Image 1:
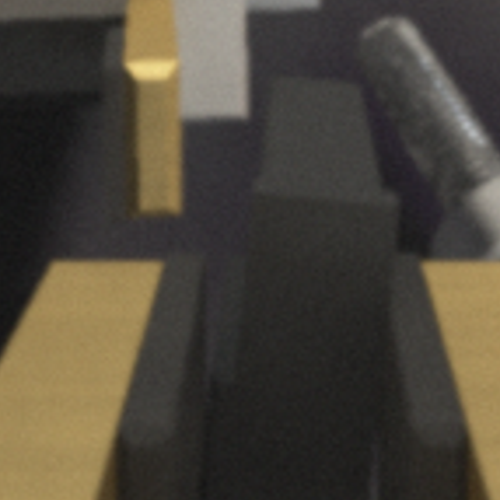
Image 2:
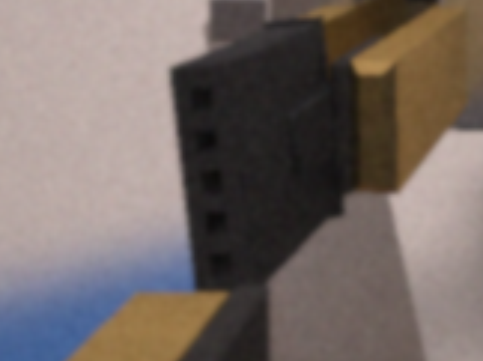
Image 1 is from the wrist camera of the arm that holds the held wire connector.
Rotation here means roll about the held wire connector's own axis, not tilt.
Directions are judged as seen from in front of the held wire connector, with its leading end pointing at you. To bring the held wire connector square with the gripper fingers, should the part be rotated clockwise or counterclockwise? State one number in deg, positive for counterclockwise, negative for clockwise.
-6
